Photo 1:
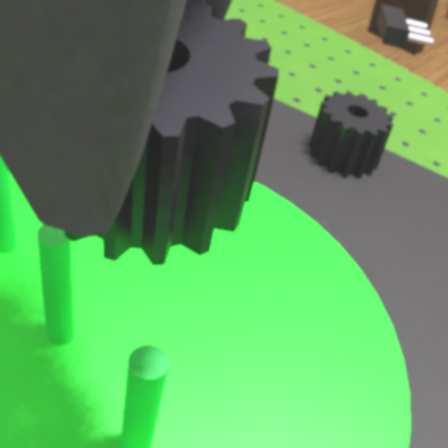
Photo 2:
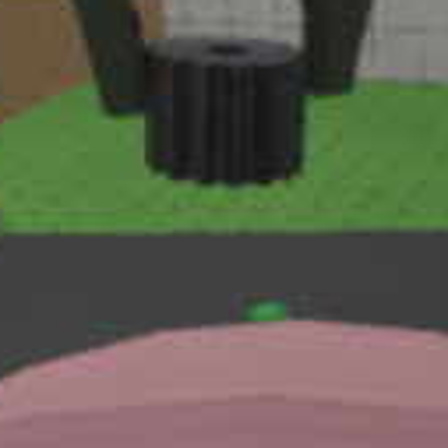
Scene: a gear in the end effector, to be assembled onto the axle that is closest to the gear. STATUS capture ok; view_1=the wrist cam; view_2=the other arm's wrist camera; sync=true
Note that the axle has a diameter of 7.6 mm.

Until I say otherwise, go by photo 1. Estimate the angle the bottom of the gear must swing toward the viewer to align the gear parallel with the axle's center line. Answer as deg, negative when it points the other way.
4.9

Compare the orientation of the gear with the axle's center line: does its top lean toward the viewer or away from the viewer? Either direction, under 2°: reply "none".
Toward

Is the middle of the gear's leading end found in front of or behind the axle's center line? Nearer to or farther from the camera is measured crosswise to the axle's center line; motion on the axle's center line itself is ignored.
Behind

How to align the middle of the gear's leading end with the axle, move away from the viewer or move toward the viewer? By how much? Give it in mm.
9.7 mm toward
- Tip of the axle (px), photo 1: [148, 361]
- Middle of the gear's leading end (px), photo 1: [146, 180]
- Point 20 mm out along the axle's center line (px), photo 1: [158, 298]
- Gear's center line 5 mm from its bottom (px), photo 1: [147, 156]
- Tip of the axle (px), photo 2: [269, 312]
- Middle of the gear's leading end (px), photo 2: [225, 165]
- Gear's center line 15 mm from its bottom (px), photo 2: [226, 90]
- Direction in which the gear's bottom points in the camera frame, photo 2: [-0.06, 0.89, 0.45]
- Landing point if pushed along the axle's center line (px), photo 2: [237, 328]
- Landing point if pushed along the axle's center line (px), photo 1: [132, 317]
